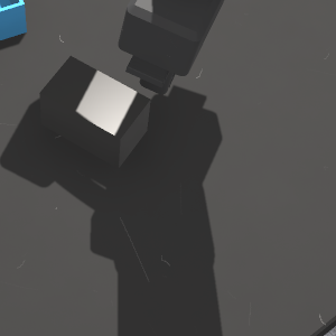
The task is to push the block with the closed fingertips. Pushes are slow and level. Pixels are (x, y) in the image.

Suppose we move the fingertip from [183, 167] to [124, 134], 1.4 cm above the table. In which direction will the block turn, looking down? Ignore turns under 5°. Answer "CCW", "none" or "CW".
none
